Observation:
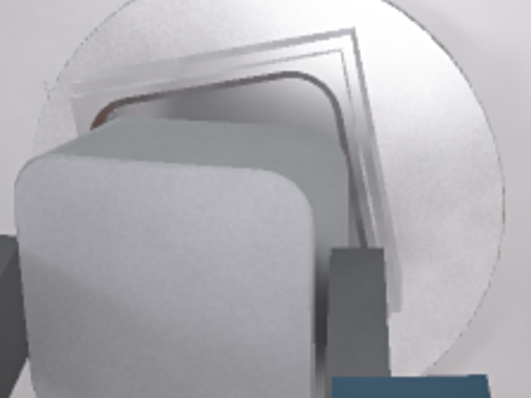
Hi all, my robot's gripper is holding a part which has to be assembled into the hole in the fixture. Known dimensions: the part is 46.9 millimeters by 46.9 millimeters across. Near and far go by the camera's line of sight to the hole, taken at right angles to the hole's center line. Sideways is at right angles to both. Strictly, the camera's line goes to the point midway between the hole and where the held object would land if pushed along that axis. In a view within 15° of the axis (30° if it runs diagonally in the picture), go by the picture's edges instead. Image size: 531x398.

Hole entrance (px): (228, 211)
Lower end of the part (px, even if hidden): (218, 248)
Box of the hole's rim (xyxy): [88, 72, 371, 335]
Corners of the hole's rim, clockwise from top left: (88, 111), (325, 72), (371, 306), (141, 335)
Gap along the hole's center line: 18.0 mm
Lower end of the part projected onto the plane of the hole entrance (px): (235, 220)
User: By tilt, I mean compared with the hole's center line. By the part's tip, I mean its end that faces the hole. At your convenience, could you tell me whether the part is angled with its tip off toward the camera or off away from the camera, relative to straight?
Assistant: Toward
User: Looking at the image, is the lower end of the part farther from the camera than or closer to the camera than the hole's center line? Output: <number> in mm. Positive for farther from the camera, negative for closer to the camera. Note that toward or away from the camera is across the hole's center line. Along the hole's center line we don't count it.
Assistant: 0.7
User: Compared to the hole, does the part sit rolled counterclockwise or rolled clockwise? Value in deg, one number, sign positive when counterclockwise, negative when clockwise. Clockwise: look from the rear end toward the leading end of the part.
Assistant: -10.8
